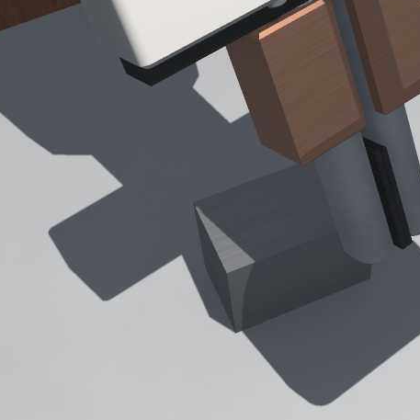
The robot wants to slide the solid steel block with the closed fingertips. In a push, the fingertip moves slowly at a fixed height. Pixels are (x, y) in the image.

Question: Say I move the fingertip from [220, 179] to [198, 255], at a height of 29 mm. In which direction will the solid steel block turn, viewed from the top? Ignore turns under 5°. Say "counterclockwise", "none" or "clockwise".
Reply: counterclockwise
